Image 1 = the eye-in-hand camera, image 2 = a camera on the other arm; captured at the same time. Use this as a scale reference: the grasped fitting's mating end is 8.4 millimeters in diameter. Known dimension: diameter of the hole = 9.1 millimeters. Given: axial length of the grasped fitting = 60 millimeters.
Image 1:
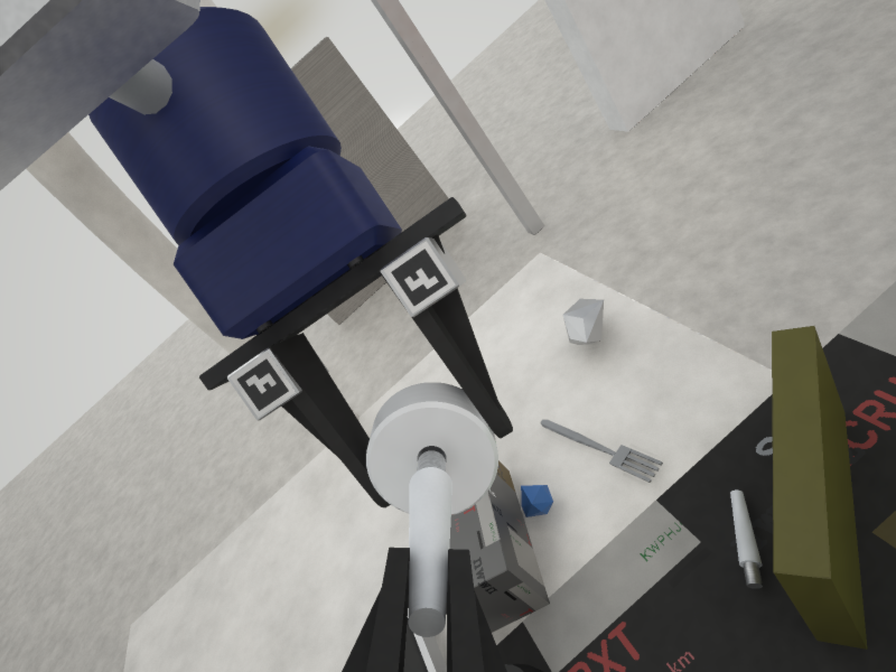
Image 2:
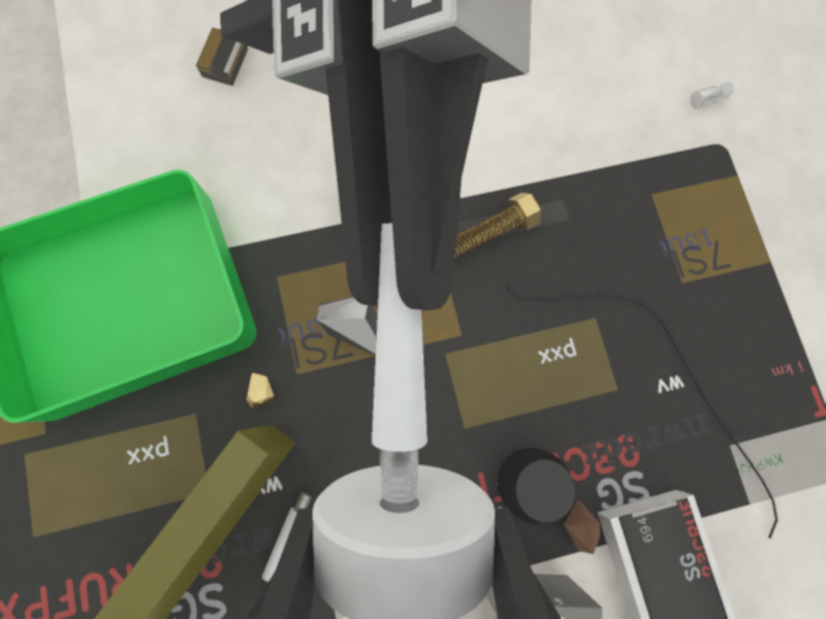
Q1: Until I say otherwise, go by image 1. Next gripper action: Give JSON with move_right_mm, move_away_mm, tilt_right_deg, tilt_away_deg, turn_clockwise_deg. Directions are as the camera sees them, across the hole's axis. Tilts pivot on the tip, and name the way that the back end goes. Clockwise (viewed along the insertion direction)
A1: {"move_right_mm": 0.0, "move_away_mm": 0.0, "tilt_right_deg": 0, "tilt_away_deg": 0, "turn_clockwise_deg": 0}
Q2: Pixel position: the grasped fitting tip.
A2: (431, 462)
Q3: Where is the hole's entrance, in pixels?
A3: (431, 458)
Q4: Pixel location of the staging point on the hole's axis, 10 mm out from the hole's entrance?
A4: (431, 477)
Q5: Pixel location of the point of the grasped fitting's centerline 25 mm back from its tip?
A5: (430, 513)
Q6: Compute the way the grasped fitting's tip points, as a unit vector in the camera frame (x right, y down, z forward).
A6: [0.01, -0.31, 0.95]
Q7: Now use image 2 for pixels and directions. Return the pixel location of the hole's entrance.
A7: (399, 502)
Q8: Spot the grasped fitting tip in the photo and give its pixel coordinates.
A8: (399, 494)
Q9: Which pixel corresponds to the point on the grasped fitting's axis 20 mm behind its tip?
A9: (399, 408)
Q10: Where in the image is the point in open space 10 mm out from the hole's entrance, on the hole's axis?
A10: (399, 460)
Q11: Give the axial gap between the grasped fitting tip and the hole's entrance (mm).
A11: 2
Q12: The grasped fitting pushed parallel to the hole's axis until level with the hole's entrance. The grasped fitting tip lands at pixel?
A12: (399, 502)
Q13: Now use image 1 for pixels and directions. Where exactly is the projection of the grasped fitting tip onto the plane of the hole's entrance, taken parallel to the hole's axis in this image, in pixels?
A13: (431, 458)
